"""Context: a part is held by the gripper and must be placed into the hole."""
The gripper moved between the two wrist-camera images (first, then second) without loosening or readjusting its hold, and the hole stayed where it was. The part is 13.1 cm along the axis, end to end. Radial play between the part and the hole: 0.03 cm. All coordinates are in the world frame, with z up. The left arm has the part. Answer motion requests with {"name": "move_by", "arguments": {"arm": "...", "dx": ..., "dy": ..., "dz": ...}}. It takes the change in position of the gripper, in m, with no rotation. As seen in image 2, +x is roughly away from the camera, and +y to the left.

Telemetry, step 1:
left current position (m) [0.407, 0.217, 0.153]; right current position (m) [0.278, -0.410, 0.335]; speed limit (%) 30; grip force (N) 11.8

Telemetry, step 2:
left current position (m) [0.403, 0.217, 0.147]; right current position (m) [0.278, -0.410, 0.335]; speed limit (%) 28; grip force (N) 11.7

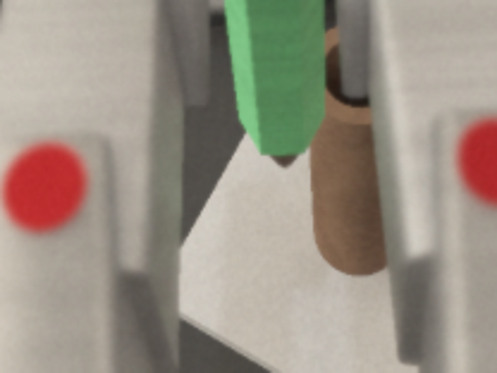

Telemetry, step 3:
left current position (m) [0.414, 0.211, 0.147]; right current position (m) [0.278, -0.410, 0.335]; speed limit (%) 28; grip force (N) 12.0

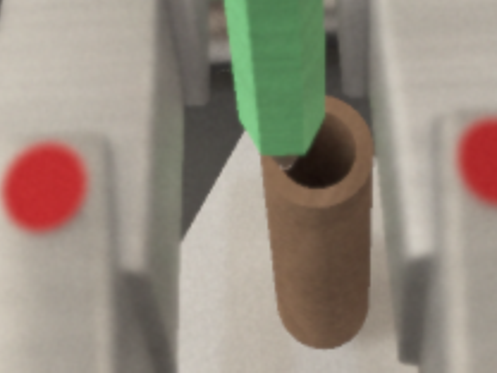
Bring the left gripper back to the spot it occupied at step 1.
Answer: {"name": "move_by", "arguments": {"arm": "left", "dx": -0.007, "dy": 0.006, "dz": 0.006}}
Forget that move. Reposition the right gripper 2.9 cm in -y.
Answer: {"name": "move_by", "arguments": {"arm": "right", "dx": 0.000, "dy": -0.029, "dz": 0.000}}
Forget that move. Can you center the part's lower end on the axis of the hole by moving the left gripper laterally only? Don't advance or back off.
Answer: {"name": "move_by", "arguments": {"arm": "left", "dx": 0.005, "dy": -0.004, "dz": 0.000}}
